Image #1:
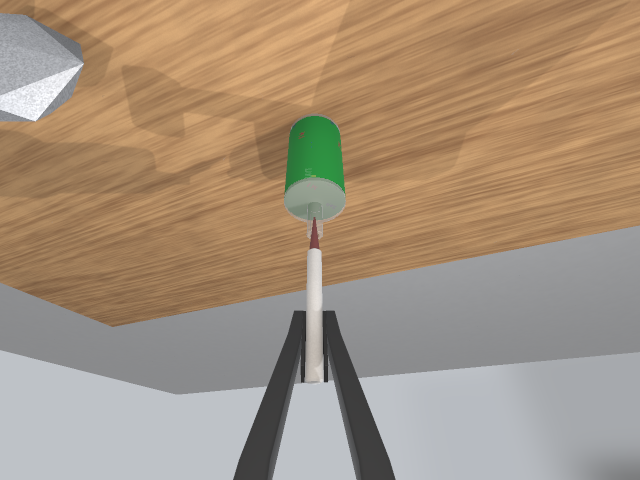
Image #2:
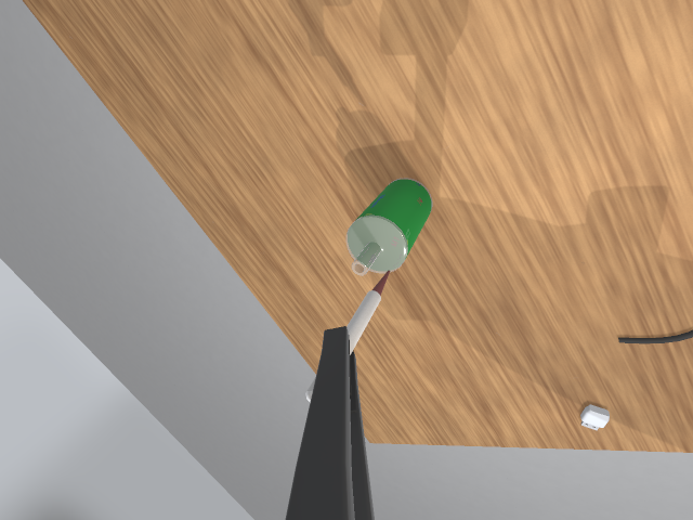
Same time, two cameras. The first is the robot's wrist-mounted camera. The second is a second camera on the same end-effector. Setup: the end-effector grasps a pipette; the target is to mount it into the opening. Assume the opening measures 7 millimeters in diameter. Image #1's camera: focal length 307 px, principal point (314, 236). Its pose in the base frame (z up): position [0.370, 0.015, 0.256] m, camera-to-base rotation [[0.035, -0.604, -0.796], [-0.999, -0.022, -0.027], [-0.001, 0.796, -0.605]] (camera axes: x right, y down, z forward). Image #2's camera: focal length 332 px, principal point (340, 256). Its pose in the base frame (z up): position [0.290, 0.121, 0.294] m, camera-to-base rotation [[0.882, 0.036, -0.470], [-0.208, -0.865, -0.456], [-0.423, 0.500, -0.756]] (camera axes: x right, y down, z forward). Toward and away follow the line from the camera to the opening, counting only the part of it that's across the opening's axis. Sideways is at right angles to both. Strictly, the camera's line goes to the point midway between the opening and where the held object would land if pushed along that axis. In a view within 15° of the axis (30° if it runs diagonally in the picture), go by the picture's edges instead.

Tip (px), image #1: (314, 217)
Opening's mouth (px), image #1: (314, 235)
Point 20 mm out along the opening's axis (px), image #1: (314, 259)
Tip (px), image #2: (389, 270)
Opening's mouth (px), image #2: (359, 268)
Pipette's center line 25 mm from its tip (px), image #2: (375, 293)
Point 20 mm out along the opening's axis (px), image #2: (347, 285)
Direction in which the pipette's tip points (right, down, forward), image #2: [0.42, -0.50, 0.76]
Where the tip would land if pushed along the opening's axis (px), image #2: (390, 269)
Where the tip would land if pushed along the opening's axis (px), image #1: (314, 215)

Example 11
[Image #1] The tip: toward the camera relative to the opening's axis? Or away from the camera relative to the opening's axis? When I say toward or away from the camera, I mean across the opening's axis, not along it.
Toward

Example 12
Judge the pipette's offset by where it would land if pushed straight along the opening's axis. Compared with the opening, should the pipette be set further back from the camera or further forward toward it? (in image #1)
Further back

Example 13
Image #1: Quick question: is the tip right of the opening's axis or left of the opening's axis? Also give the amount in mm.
0 mm

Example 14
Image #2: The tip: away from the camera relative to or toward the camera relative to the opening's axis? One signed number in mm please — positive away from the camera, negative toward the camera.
-14
